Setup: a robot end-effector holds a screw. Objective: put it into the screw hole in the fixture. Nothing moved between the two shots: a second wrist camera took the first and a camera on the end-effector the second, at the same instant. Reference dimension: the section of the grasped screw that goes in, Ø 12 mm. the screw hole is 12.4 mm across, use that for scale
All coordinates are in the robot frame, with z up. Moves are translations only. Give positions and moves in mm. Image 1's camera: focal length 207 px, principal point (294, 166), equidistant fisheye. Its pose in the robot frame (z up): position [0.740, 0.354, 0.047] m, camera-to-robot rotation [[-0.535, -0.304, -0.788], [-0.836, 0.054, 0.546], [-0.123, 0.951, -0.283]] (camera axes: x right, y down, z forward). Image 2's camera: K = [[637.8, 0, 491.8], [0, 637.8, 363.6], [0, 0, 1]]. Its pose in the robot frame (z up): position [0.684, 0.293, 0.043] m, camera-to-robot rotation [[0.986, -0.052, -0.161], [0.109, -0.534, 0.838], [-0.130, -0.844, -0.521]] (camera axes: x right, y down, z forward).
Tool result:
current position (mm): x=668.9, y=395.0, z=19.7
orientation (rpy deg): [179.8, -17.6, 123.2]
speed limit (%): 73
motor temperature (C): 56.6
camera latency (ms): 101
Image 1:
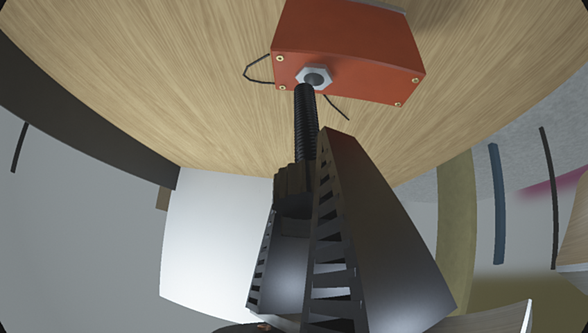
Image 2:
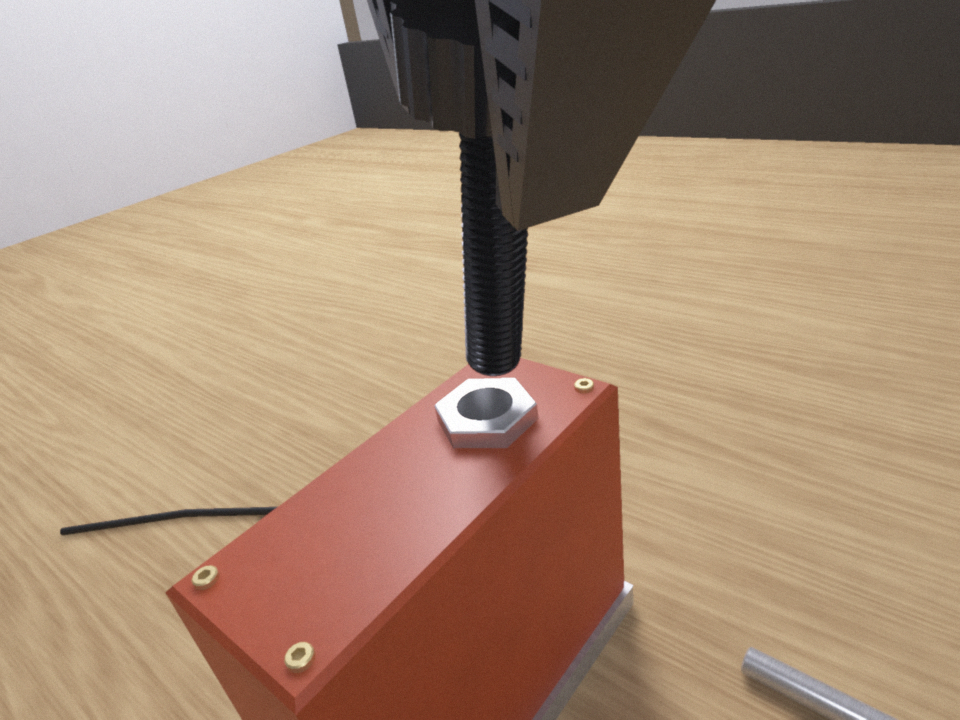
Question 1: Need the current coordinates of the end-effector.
x=668.9, y=395.0, z=19.7

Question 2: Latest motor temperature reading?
56.6 C

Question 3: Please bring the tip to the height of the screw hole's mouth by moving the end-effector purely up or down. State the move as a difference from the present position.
x=0.0, y=0.0, z=-8.9
